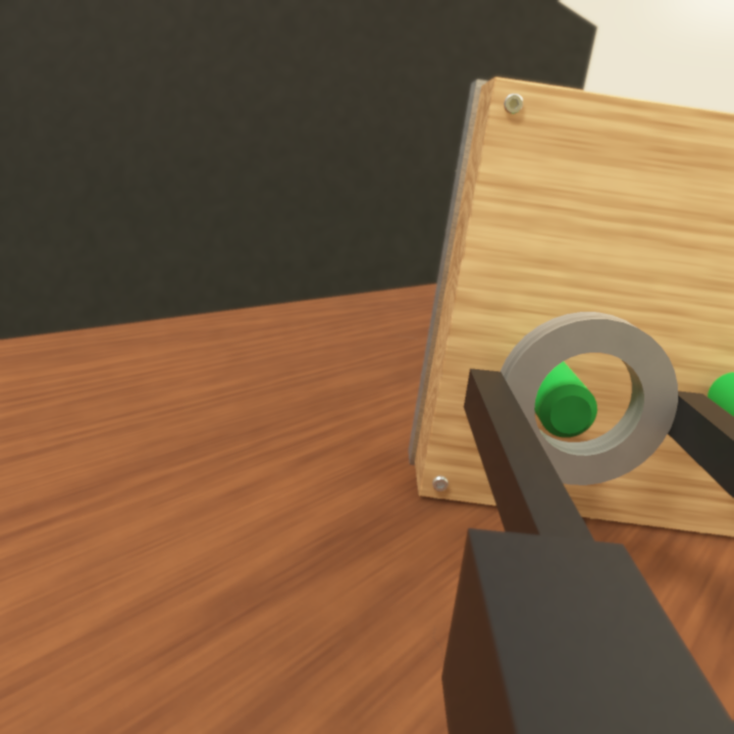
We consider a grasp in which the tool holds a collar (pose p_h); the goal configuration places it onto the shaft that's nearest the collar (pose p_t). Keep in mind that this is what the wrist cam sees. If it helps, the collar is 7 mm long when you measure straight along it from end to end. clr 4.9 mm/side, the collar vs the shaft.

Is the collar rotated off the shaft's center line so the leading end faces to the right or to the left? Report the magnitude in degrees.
left, 1°
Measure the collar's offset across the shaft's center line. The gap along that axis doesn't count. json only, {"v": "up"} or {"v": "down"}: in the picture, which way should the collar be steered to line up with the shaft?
{"v": "down"}
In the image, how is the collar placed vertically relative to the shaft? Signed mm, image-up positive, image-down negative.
+6 mm
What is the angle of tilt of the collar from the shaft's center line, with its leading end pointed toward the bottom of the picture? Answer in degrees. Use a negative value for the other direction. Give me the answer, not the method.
1
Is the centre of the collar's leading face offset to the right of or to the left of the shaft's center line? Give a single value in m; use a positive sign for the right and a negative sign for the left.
0.000
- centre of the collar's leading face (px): [579, 394]
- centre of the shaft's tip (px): [570, 414]
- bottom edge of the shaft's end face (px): [569, 433]
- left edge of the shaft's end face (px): [550, 414]
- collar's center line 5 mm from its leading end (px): [586, 402]
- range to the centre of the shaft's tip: 16.0 cm
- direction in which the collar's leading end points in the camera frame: [-0.01, -0.30, 0.95]
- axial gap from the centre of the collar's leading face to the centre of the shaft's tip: 0.003 m
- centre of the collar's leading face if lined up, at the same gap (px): [574, 419]
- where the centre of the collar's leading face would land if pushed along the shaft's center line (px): [575, 389]
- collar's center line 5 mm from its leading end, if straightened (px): [585, 402]
